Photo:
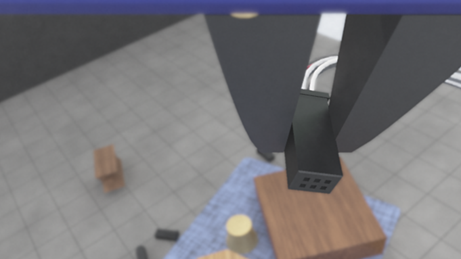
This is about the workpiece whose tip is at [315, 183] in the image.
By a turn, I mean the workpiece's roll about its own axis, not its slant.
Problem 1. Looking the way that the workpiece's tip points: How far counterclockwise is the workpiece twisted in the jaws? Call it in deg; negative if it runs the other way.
11.2
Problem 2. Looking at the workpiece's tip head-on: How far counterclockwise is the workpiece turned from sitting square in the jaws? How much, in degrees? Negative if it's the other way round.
-11.2
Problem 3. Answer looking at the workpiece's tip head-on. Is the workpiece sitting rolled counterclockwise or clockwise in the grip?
clockwise
